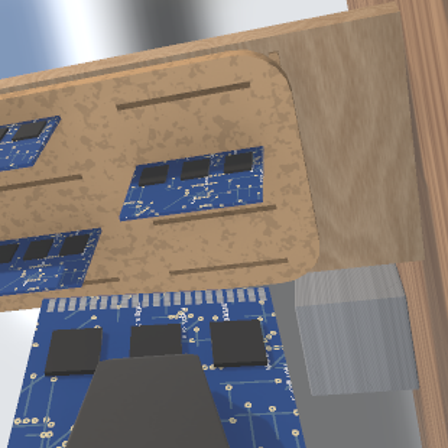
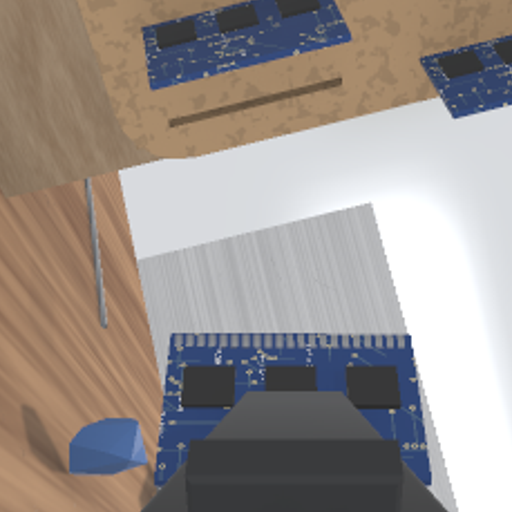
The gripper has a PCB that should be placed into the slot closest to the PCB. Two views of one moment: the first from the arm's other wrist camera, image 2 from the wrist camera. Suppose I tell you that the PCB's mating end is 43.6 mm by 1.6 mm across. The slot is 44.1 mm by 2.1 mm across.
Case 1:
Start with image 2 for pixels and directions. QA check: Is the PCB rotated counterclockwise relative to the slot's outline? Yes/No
No
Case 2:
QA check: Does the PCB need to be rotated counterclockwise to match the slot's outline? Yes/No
Yes
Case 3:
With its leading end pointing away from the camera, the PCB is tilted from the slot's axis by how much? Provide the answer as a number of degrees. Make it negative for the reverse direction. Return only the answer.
0
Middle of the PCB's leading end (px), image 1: (155, 295)
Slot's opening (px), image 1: (181, 96)
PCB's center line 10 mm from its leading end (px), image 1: (155, 332)
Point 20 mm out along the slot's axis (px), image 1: (173, 125)
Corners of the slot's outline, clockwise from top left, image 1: (115, 105), (249, 81), (250, 87), (117, 110)
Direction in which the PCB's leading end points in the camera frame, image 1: [-0.01, -0.44, 0.90]
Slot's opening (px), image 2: (255, 102)
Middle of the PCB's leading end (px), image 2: (291, 336)
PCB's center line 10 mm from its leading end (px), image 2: (291, 373)
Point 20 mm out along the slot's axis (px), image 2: (266, 140)
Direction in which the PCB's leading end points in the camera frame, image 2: [-0.01, -0.72, 0.70]
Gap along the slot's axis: 92.4 mm
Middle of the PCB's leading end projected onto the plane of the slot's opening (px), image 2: (233, 108)
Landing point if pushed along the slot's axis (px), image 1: (198, 92)
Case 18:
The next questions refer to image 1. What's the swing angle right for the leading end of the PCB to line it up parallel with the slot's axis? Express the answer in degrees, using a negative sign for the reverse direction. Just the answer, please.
8
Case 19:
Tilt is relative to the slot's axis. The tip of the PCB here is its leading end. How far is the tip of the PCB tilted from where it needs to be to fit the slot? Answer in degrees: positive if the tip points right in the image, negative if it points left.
-8°
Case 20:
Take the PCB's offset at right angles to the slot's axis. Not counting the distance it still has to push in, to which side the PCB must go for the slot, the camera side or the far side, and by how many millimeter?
To the far side, 2.6 mm.
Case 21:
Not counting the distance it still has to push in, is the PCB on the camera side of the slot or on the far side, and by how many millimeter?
On the camera side, 2.6 mm.
